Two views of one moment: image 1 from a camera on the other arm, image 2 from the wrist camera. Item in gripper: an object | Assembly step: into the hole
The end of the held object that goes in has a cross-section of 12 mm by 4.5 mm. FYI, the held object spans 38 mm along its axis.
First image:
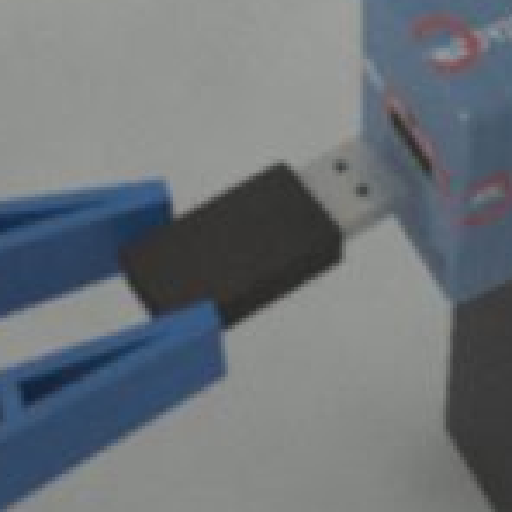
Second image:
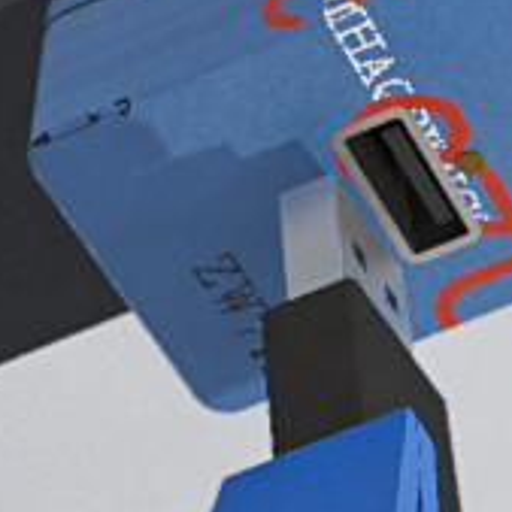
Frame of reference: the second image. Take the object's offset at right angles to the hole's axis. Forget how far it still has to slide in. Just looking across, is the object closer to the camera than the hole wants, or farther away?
farther away

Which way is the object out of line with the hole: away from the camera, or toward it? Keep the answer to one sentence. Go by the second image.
It is out of line away from the camera.

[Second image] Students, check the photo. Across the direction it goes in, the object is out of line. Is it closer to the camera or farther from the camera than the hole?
Farther

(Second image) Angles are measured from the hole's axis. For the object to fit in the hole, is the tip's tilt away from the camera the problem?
No

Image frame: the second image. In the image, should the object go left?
No

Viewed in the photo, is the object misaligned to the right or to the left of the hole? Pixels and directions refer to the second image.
Left

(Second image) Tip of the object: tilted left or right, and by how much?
Left by 4°
